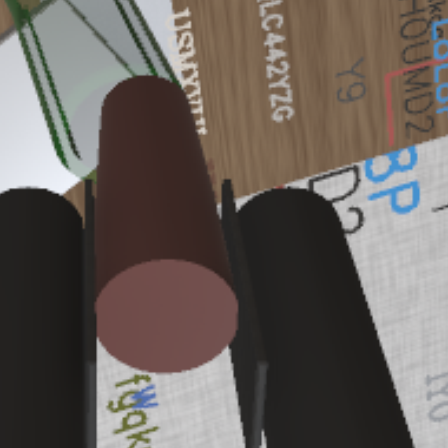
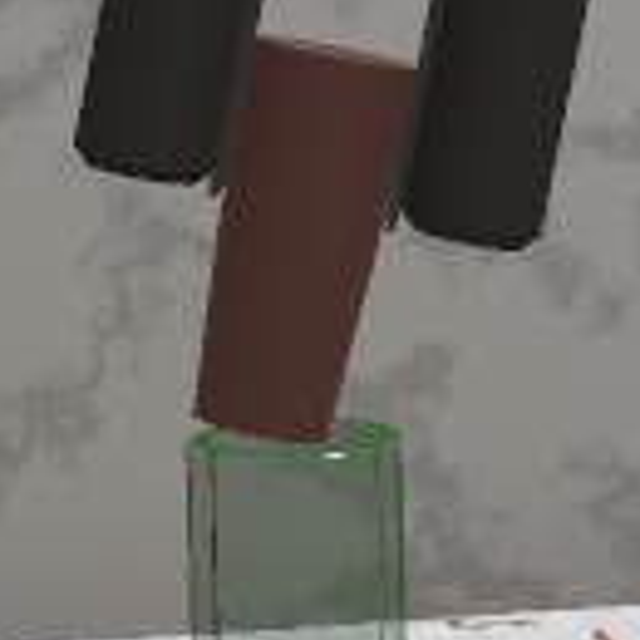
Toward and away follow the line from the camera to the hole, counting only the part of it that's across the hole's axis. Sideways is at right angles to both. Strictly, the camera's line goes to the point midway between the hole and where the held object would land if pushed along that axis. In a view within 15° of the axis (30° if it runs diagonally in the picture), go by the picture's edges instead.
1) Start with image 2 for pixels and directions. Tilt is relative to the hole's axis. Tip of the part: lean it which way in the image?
Right
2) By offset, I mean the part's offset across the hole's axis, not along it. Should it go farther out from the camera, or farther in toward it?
Farther out from the camera, 2.7 mm.
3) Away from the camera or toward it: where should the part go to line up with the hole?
Away from it
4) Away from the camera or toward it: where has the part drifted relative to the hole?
Toward it
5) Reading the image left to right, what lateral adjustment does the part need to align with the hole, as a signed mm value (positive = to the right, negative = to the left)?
+3.1 mm
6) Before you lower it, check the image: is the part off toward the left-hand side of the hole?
Yes
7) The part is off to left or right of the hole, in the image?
Left
